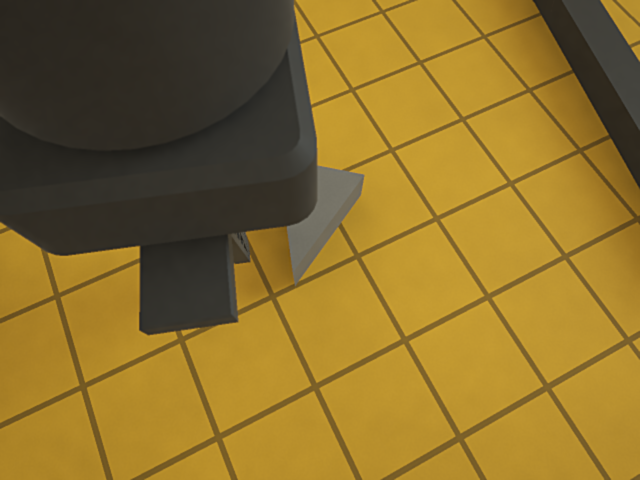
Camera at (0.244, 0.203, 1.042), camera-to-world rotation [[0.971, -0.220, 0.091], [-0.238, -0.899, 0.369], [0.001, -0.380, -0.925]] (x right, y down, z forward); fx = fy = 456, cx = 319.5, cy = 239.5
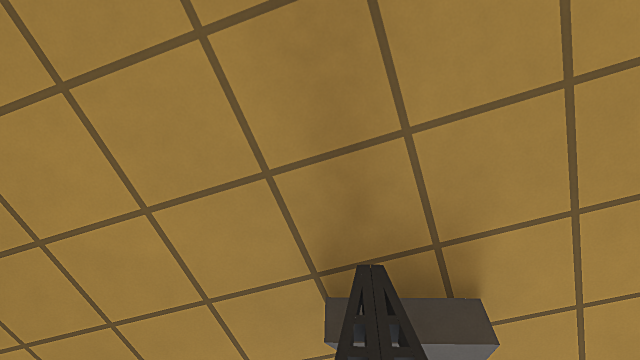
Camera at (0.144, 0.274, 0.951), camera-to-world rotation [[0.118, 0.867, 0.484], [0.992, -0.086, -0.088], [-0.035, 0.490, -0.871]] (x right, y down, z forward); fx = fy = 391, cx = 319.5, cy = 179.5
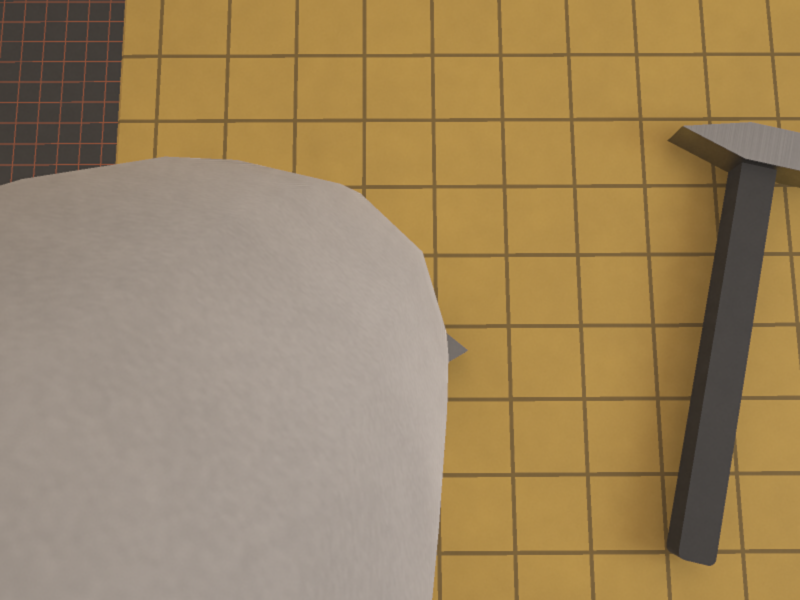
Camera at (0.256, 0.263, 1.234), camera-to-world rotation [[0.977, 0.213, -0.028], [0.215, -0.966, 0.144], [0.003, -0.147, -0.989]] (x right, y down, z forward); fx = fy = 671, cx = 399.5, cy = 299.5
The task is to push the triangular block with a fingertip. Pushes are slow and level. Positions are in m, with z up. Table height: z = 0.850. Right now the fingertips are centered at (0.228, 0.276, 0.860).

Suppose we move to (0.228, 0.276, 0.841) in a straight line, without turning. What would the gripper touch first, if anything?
The table
